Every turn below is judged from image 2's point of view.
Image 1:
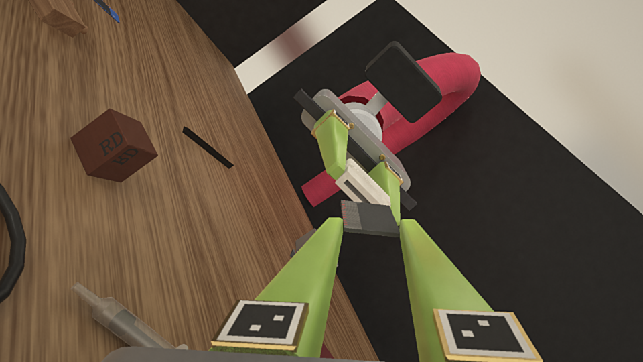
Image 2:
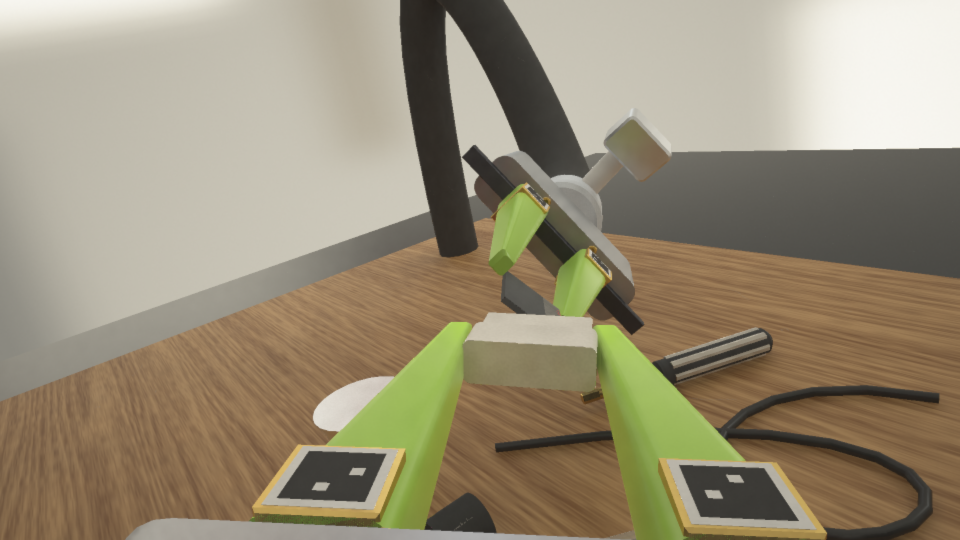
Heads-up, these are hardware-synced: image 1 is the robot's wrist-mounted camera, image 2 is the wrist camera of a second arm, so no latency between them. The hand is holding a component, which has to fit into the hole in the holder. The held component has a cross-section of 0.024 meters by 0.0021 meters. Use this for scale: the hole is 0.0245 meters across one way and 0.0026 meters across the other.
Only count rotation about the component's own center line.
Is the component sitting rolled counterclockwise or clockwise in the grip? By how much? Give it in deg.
8° counterclockwise

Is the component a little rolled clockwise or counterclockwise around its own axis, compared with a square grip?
Counterclockwise
